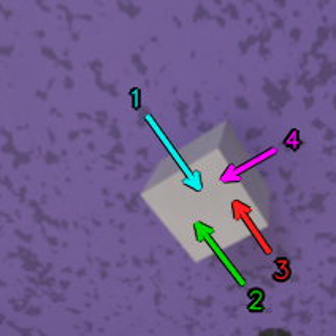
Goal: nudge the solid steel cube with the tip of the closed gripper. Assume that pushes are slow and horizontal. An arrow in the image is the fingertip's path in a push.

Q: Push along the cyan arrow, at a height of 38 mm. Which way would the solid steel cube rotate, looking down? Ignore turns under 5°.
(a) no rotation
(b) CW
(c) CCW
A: a
